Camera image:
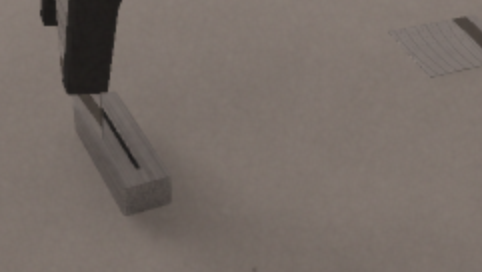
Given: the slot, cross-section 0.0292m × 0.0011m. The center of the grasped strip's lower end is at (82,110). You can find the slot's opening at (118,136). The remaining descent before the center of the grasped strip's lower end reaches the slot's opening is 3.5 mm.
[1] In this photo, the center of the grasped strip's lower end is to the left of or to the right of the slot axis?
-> left

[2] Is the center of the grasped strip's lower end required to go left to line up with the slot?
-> no

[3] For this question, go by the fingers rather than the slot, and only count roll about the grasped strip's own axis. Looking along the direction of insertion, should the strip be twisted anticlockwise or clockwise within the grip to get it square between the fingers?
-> clockwise

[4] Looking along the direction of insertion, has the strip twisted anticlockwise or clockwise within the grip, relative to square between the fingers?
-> anticlockwise
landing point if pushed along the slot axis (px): (83,120)

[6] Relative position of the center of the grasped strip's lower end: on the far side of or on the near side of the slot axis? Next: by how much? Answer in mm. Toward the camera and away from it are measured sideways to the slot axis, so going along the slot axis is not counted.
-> far side, 8.3 mm
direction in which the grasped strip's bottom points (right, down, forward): [0.07, 0.86, 0.51]
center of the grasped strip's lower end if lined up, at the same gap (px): (118,126)
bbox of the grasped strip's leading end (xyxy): [63, 85, 103, 138]
